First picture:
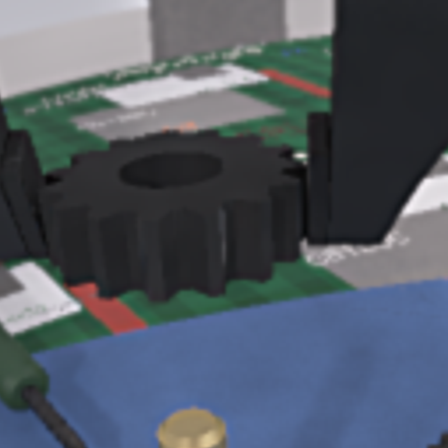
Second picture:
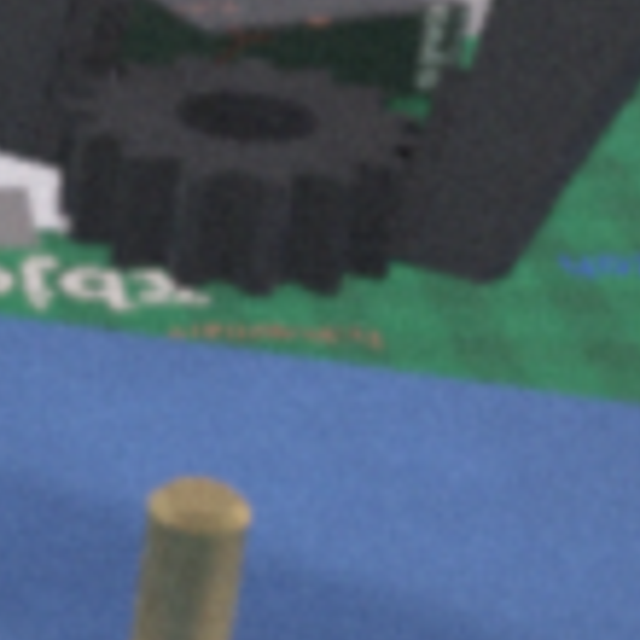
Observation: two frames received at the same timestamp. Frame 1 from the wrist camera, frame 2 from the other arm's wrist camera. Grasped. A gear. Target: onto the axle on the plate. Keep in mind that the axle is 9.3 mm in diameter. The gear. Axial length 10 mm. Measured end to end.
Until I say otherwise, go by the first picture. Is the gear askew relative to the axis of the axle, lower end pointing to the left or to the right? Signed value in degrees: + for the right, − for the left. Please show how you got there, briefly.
Lower end at [177, 243]
10 mm back along its center line: [171, 166]
If it were straight, that would be at [171, 166]
The difference has a component of 0.1 px to the left
At about 9.08 px/mm, that's 0.1 / 9.08 = 0.0 mm
Its tail end leans asin(0.0 / 10) = 0° that way
Final answer: 0
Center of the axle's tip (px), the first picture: [191, 423]
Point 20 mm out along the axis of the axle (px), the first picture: [178, 294]
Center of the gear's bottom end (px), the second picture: [230, 226]
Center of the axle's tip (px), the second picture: [200, 494]
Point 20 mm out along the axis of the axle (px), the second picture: [229, 291]
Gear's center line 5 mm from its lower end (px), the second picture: [238, 170]
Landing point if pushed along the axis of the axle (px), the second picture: [192, 499]
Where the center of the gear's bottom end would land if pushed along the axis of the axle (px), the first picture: [193, 417]
